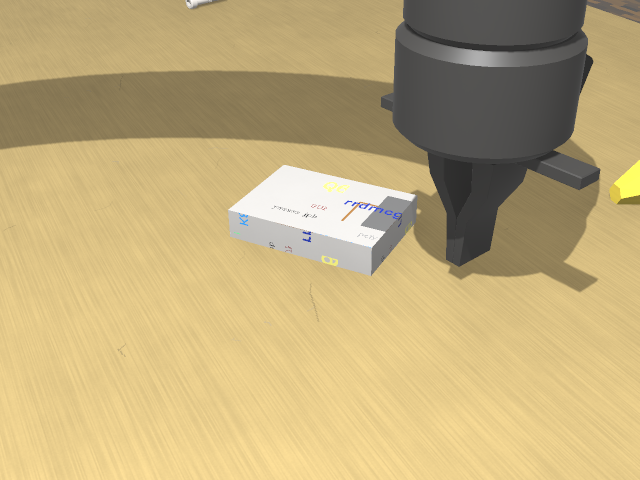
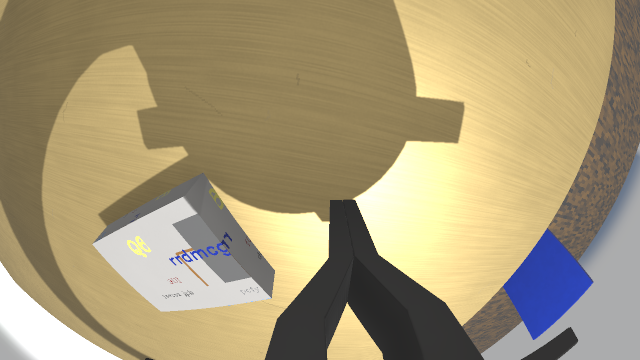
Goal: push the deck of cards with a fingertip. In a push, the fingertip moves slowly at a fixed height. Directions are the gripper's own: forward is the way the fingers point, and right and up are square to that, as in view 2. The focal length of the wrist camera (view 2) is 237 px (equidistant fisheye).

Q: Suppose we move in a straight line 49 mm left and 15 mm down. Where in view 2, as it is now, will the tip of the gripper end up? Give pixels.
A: (221, 254)

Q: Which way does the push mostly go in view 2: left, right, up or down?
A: left

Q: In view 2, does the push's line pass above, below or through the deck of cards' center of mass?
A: Through it

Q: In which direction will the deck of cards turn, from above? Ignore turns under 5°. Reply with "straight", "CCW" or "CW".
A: straight

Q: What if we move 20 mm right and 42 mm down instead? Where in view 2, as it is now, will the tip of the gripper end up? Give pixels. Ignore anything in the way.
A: (377, 289)
